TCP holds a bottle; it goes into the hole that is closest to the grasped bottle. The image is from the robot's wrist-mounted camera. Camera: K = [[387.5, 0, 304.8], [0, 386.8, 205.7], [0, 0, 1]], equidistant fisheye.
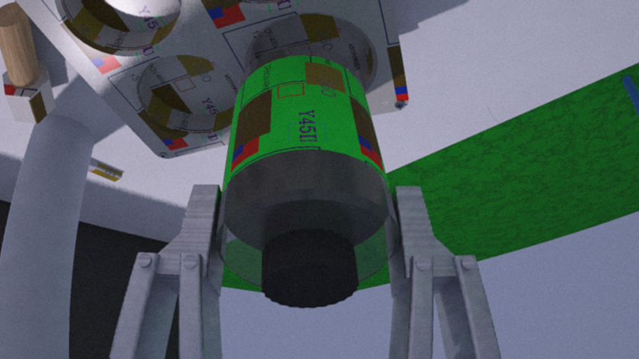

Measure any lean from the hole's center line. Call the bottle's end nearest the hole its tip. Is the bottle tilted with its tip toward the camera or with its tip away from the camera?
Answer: It's tilted 9° with its tip away from the camera.

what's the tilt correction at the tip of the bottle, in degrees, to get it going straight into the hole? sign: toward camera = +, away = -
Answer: +9°

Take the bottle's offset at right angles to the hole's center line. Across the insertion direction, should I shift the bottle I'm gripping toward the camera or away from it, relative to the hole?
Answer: I should shift it toward the camera.

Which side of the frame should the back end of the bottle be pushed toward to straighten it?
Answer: Left

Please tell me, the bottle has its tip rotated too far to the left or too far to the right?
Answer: Too far to the left.

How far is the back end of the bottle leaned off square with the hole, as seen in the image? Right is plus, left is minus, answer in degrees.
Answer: 3°

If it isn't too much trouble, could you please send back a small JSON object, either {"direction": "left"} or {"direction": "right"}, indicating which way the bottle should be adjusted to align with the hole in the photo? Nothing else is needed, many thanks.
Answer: {"direction": "right"}

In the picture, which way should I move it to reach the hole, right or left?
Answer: right
